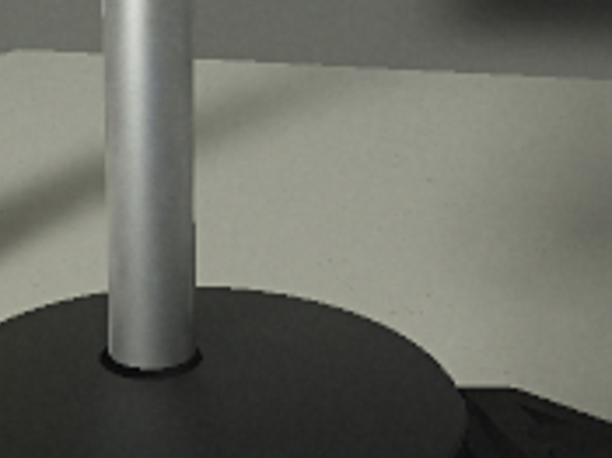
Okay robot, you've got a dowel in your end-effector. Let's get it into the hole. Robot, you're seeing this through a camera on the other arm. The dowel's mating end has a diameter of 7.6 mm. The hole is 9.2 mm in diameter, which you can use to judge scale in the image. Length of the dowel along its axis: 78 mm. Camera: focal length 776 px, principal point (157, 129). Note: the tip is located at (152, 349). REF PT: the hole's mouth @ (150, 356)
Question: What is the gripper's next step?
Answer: It's lined up and straight, so guide it straight in.
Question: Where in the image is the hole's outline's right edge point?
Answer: (202, 355)
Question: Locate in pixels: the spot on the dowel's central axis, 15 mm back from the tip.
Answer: (150, 182)
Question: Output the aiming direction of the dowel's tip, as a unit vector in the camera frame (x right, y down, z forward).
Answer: [0.01, 0.99, 0.13]
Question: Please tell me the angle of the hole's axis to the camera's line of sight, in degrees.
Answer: 66
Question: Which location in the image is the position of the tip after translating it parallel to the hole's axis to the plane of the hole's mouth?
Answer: (152, 358)
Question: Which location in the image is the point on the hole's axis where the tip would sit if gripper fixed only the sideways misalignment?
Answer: (150, 347)
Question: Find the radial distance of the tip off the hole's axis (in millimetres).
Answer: 0
